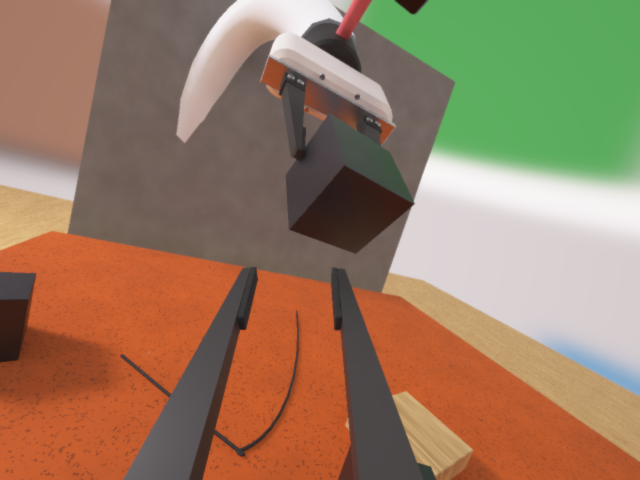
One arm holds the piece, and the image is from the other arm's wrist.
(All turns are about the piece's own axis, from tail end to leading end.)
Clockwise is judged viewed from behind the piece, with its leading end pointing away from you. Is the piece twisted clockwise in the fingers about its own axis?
No
